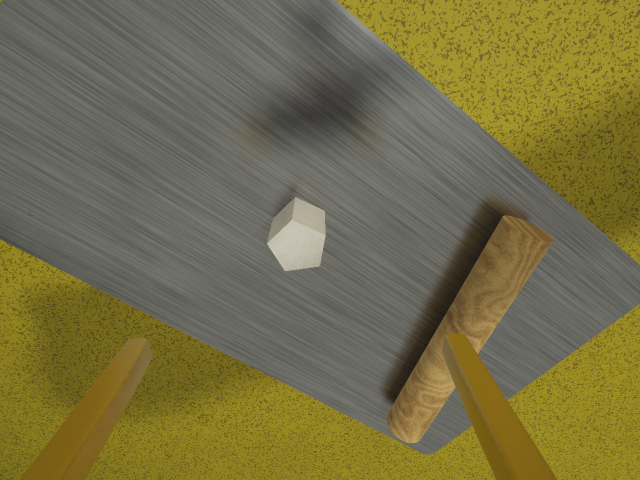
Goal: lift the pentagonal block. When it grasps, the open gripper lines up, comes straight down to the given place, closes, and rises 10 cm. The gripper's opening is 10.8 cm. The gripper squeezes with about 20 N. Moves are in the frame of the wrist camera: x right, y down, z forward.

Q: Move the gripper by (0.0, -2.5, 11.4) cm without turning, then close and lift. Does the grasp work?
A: No.
